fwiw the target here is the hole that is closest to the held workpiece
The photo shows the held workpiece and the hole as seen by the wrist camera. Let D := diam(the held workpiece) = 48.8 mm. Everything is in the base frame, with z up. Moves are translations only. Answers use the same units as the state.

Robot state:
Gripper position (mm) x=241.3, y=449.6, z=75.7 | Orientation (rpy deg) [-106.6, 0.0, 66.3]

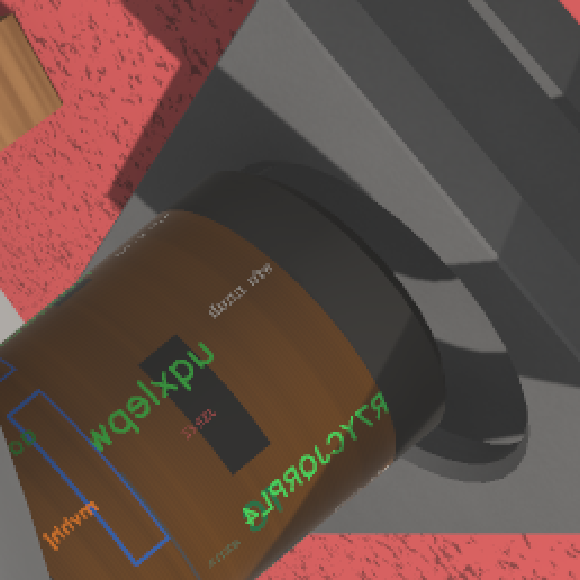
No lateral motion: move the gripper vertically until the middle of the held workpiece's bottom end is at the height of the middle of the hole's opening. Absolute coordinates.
x=241.3, y=449.6, z=72.3
